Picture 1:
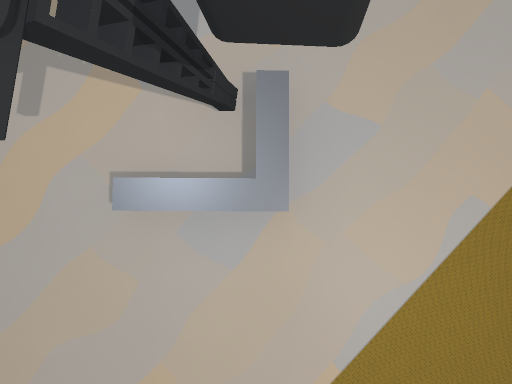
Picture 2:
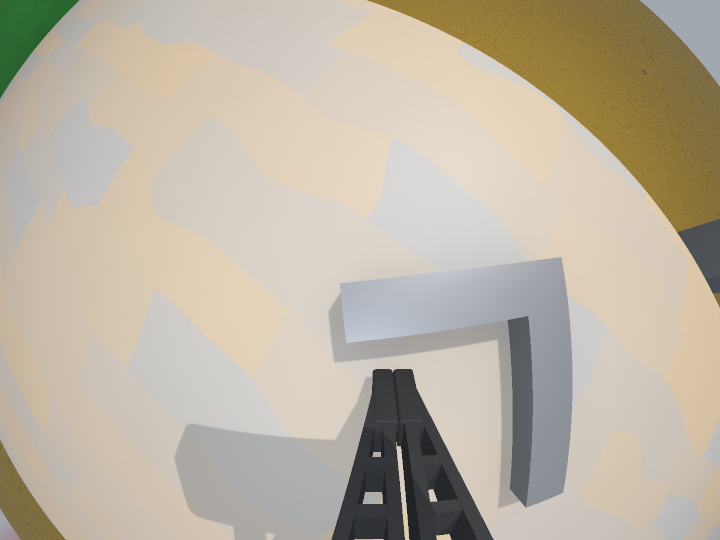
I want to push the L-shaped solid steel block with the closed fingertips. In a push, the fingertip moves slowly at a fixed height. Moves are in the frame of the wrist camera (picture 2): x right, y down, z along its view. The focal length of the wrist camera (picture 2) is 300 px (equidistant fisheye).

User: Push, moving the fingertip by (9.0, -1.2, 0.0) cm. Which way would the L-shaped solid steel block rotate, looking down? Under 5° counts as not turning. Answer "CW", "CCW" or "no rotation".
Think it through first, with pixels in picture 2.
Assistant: The push goes from (392, 381) to (587, 335).
In picture 2, it goes mostly right.
The center of mass is at (506, 359). Projected to the push's height, it's at (502, 358).
The push's line passes through the center of mass.
Pushing right, through the center of mass, slides it with almost no turn.
Answer: no rotation

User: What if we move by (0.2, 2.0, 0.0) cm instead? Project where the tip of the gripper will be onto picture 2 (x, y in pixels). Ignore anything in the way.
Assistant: (396, 426)

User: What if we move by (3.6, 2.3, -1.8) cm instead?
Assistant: (492, 449)

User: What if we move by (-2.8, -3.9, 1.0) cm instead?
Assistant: (319, 276)
